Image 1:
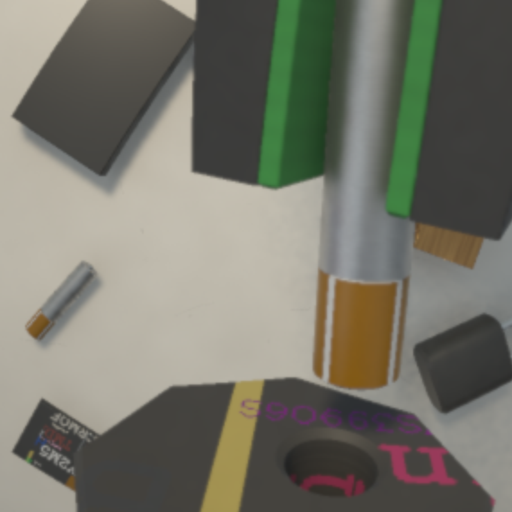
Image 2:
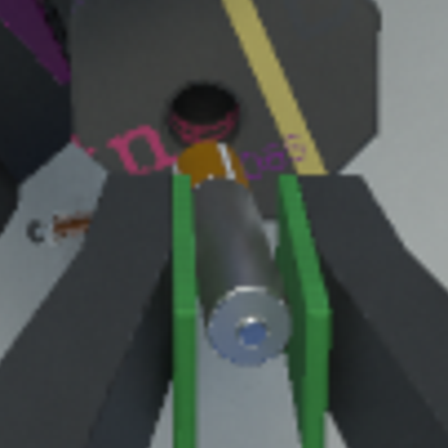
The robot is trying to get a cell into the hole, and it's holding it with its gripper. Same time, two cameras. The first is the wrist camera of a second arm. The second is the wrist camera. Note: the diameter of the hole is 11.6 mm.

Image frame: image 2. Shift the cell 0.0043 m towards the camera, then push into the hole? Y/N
No. Tilt the cell's tail end 5° left and 3° towards the camera, pivoting on its tip. Then make that move, and push it straight in.
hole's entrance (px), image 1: (332, 459)
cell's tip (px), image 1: (355, 372)
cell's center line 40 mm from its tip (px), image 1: (382, 26)
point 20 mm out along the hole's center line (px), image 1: (354, 312)
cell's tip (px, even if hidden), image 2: (207, 173)
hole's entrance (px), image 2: (204, 122)
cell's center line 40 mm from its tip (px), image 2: (246, 311)
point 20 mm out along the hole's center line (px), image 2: (208, 169)
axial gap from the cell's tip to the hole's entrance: 0.0104 m
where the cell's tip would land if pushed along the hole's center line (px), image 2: (205, 149)
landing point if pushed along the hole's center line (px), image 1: (344, 442)
